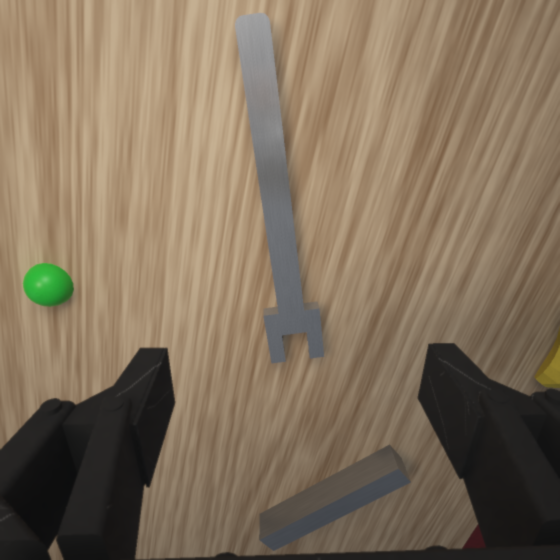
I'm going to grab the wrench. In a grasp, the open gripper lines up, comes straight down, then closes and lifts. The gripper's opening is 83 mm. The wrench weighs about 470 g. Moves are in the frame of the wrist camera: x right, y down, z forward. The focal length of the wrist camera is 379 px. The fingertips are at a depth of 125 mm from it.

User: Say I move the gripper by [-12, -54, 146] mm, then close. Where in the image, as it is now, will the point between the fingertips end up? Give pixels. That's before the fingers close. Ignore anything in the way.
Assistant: [271, 248]

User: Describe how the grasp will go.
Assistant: It's held firmly, and lifts cleanly.
